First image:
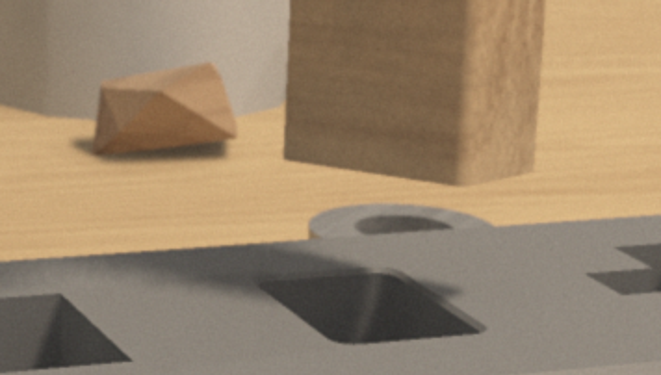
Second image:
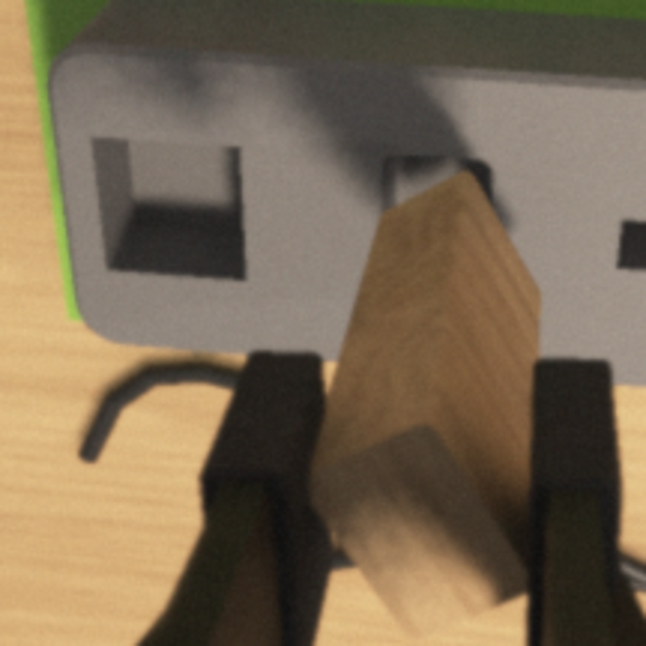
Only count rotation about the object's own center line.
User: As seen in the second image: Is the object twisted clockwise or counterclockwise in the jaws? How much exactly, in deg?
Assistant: 30 degrees counterclockwise
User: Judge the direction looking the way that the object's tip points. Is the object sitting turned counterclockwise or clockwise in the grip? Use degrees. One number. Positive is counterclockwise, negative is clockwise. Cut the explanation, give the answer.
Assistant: 30
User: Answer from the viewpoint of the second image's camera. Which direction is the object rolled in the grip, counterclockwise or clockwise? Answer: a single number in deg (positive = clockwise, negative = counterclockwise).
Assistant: -30
